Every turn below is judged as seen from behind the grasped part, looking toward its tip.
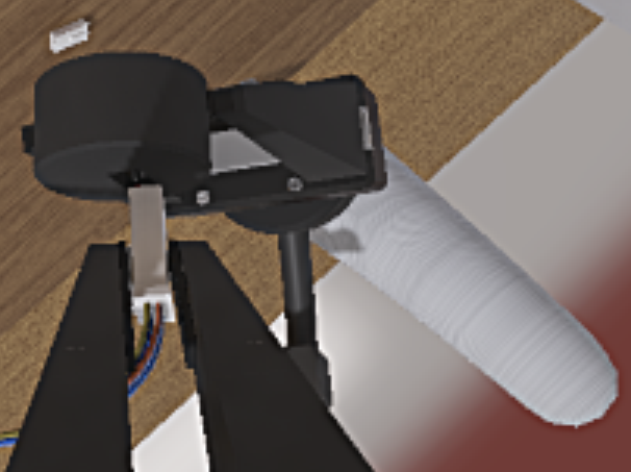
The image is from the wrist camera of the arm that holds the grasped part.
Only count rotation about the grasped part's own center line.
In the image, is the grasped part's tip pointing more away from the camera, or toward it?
Away
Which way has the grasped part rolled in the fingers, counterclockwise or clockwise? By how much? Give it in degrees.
6 degrees counterclockwise
